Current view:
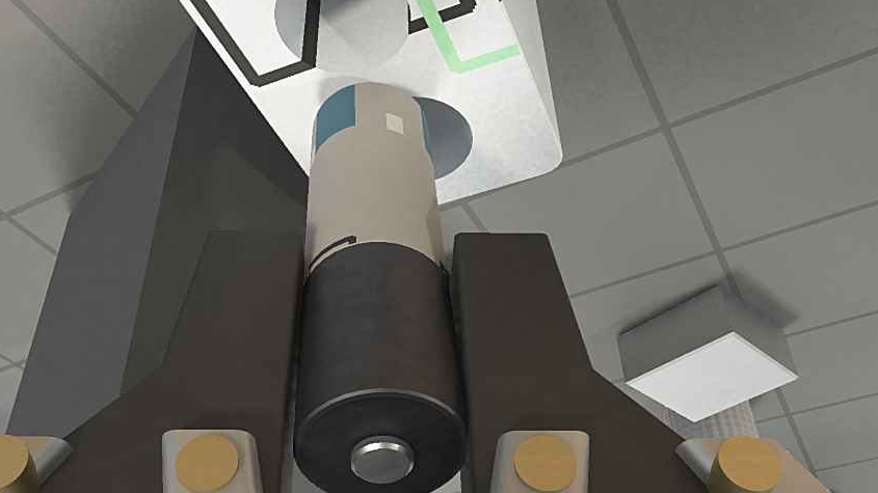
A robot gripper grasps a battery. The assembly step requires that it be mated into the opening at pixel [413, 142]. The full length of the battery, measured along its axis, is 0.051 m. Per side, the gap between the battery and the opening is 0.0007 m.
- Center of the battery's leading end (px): [370, 132]
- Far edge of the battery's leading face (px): [372, 180]
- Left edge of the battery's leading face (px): [312, 133]
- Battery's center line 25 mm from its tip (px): [375, 258]
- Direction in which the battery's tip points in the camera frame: [-0.05, -0.62, 0.78]
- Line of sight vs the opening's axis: 44°
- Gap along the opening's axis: 0.004 m
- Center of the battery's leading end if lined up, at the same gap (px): [413, 163]
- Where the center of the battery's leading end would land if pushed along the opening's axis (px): [370, 111]
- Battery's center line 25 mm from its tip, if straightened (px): [367, 295]
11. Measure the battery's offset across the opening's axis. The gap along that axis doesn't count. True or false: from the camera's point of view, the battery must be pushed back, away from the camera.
True
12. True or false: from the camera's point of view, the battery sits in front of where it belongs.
True
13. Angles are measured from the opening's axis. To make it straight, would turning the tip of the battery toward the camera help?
Yes
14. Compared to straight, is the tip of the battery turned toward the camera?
No
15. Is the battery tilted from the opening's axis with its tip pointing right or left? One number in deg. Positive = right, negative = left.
-2
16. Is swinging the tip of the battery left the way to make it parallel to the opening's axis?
No
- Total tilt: 13°
